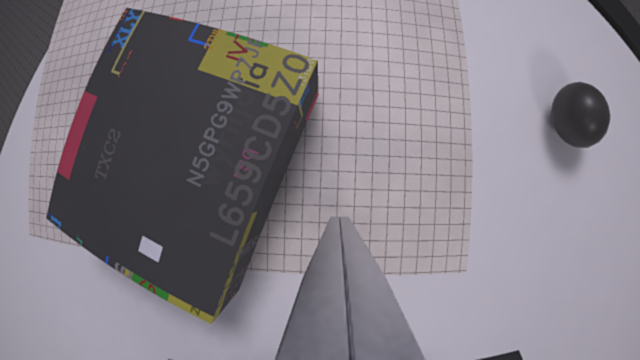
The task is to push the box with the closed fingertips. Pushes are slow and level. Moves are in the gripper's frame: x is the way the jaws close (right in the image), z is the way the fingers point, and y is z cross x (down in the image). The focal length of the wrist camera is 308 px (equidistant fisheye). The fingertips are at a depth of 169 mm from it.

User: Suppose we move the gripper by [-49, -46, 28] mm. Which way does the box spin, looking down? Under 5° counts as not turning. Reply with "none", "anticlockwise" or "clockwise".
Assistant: anticlockwise

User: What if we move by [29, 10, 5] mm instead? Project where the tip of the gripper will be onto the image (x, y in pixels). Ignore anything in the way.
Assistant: [386, 228]

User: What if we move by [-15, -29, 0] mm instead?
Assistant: [312, 176]

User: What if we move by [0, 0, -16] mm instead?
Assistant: [340, 240]

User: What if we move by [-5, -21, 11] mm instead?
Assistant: [330, 178]

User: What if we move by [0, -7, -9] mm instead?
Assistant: [340, 221]

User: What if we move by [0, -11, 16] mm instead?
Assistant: [338, 189]
